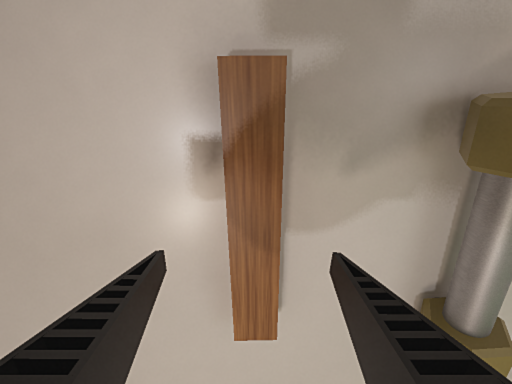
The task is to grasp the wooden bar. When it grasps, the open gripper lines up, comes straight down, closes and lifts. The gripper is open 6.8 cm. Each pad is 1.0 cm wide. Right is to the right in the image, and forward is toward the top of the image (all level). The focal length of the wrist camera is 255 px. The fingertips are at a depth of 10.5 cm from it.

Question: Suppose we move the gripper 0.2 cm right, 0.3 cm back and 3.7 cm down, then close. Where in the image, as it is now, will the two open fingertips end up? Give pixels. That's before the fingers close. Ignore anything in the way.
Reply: (191, 221) and (315, 223)

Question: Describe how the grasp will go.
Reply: It's held firmly, and lifts cleanly.

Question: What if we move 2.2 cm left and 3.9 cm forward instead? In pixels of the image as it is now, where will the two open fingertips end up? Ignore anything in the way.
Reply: (85, 168) and (280, 172)

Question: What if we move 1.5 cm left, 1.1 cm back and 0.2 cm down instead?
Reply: (135, 279) and (293, 281)

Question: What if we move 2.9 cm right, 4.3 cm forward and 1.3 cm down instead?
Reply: (235, 148) and (407, 151)
